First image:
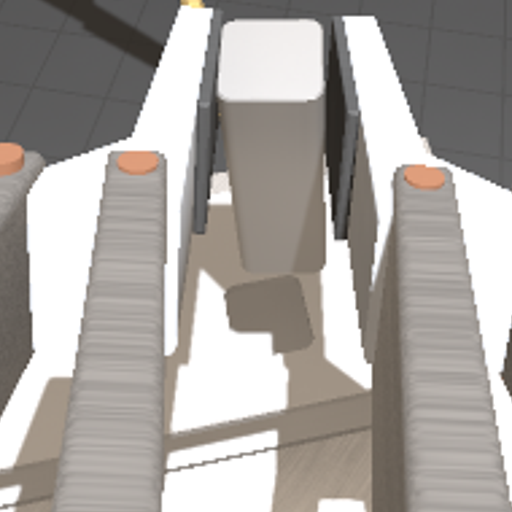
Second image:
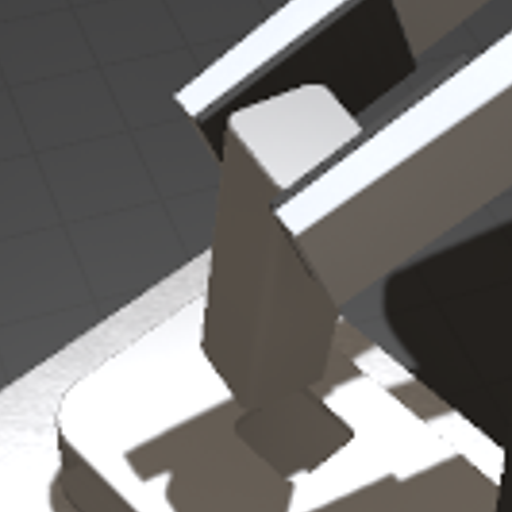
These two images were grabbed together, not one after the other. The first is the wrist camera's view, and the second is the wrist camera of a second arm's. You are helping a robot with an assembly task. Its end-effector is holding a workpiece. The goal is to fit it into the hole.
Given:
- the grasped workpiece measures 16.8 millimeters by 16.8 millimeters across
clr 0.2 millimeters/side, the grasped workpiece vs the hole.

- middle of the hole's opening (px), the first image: (267, 316)
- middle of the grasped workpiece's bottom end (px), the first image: (283, 235)
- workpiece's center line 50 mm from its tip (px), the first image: (272, 79)
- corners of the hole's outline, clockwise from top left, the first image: (222, 287), (298, 272), (316, 346), (235, 363)
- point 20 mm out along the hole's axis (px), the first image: (266, 270)
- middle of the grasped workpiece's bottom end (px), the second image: (262, 360)
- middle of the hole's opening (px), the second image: (293, 430)
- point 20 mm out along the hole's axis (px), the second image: (304, 366)
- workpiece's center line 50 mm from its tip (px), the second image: (297, 161)
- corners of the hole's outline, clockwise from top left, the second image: (227, 426), (293, 376), (360, 434), (293, 487)
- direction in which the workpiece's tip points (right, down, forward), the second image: [-0.05, 0.60, 0.80]
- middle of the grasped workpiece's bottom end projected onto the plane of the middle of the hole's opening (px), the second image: (253, 431)
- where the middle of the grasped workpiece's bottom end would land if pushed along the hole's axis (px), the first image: (284, 288)

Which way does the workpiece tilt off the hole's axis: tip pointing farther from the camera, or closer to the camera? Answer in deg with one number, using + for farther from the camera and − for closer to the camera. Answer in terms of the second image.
1

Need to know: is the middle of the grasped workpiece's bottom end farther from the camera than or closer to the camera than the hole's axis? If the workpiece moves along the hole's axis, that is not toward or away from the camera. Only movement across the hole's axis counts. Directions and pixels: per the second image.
closer

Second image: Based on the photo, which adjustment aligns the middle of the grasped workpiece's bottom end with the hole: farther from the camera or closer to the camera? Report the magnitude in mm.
farther, 1 mm

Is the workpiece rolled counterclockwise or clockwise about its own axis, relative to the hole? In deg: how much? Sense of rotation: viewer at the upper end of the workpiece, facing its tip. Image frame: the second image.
clockwise, 13 deg

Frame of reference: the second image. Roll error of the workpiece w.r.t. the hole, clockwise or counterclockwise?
clockwise

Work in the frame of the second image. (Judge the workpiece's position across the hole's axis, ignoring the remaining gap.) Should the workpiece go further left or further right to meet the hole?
right

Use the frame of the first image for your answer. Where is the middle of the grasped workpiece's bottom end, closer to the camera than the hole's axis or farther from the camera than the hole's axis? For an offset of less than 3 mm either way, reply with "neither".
farther

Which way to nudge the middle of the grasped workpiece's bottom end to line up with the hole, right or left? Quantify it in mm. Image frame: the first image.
left, 4 mm
